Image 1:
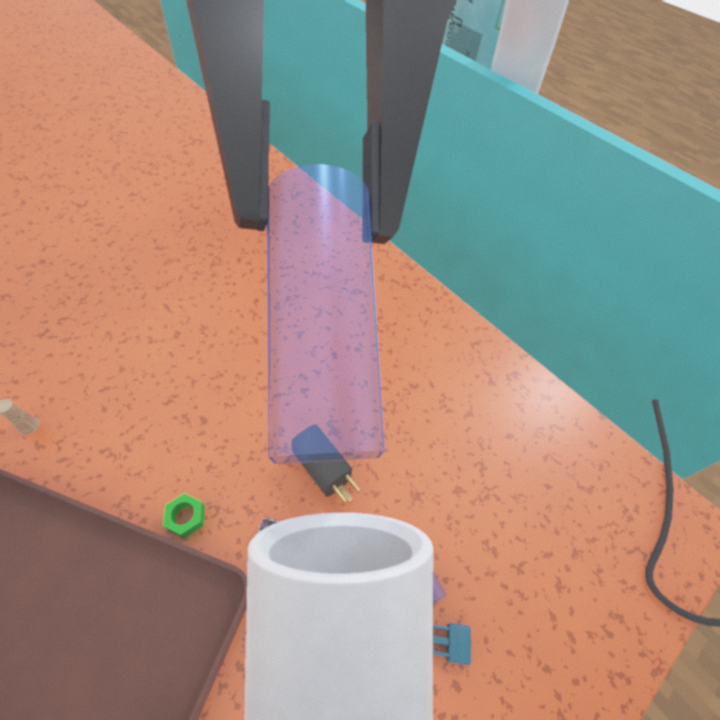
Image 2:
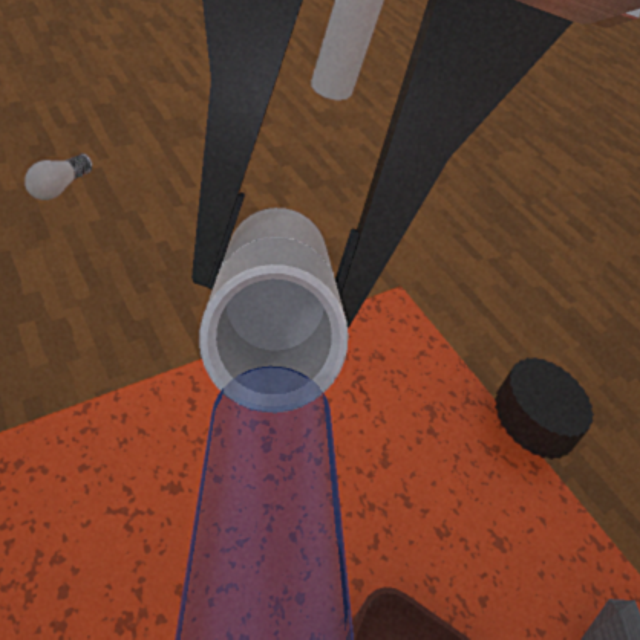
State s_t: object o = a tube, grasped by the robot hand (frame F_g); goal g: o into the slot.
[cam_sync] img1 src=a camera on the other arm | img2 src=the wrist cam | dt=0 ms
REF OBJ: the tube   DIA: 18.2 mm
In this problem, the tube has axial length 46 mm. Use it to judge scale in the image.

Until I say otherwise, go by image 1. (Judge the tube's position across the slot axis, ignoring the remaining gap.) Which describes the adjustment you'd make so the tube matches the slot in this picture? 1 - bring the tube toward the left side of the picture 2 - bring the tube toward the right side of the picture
2
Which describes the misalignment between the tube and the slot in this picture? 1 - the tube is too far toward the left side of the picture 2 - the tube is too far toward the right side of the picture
1
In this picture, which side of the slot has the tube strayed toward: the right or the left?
It has strayed toward the left.
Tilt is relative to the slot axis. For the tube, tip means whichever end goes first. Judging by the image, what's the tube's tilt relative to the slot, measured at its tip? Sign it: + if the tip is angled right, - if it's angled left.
3.0°
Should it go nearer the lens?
Yes
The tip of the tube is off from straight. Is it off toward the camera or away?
toward
